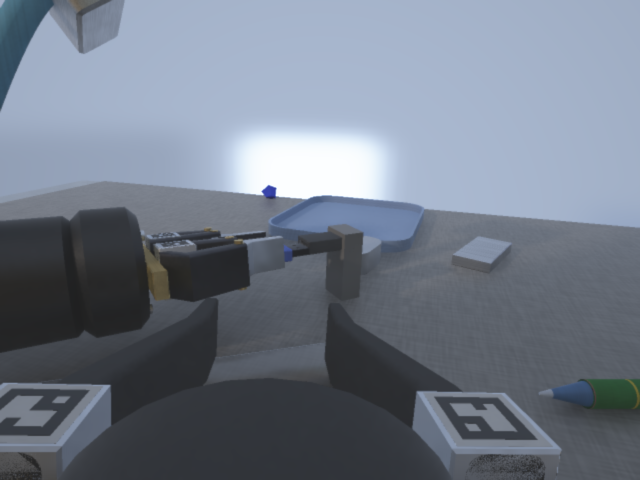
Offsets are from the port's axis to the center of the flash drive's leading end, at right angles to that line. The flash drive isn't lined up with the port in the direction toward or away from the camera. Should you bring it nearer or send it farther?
Farther

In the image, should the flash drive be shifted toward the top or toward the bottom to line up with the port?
Toward the top

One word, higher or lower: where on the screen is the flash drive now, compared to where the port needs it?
lower

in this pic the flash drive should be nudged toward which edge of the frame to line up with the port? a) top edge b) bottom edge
a
